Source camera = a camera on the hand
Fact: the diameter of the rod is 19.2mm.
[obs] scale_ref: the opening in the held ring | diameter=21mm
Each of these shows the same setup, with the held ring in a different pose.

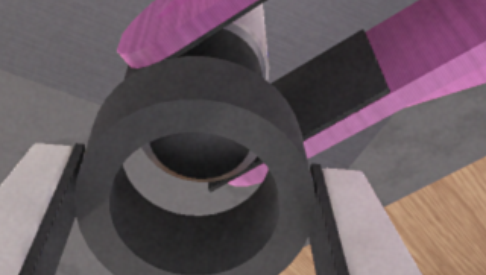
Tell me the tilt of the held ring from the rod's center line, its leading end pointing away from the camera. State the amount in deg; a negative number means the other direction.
2

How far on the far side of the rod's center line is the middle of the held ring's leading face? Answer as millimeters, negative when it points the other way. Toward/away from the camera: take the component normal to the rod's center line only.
0.6

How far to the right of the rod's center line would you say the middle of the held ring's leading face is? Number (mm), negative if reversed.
-0.4

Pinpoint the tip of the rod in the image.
(200, 135)

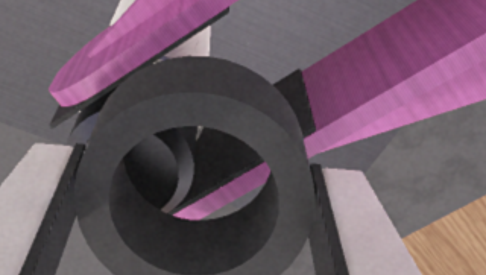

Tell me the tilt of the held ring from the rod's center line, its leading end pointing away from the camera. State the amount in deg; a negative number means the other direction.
2

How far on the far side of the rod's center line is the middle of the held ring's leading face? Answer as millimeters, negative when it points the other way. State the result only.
-5.4

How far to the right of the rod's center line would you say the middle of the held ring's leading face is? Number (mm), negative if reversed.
9.5

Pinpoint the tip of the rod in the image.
(126, 174)

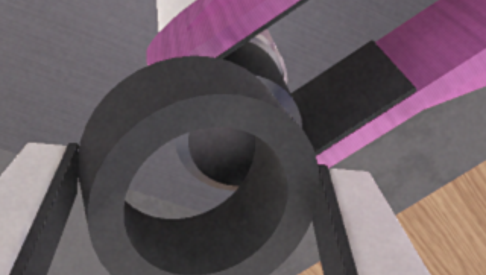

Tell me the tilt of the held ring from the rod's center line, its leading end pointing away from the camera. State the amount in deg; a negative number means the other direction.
-3

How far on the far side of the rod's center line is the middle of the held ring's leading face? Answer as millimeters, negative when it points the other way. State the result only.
-1.8

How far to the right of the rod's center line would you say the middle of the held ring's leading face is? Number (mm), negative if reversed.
-8.2

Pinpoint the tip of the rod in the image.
(240, 140)

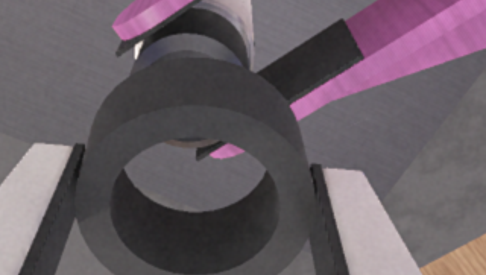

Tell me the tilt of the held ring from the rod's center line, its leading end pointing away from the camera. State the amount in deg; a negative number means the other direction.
-8

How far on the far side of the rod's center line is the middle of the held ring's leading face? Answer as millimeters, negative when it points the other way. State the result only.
3.1

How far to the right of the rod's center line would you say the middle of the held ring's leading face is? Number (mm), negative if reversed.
2.3

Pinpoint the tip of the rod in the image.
(187, 97)

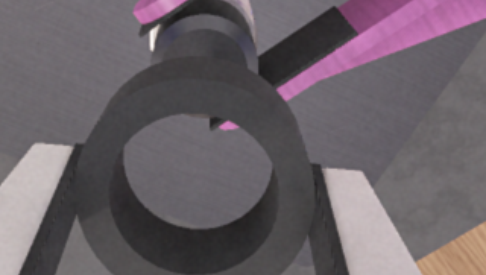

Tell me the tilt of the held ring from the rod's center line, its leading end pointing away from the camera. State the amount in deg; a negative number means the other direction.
4

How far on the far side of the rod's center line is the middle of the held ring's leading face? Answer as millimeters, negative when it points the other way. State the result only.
4.6

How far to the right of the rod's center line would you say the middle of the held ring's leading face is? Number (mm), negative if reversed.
-1.0

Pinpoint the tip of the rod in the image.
(204, 70)

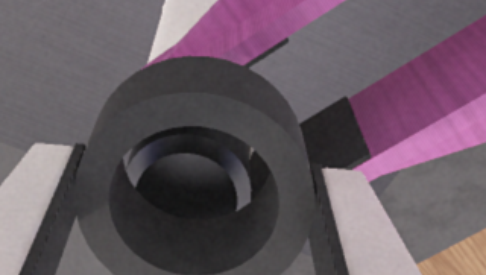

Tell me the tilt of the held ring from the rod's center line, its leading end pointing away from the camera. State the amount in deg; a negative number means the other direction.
0

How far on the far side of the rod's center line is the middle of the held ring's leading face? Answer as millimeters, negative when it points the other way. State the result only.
-8.7

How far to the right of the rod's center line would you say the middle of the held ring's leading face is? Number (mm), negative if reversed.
1.1

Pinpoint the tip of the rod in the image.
(185, 200)

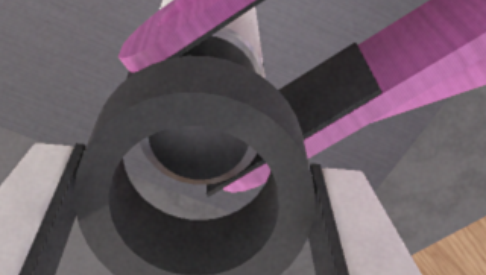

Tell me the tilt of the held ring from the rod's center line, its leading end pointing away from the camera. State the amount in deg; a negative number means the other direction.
0

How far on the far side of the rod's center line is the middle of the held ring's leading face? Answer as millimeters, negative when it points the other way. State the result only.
0.0

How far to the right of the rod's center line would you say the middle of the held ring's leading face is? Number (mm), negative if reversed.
0.0

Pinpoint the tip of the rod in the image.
(198, 134)
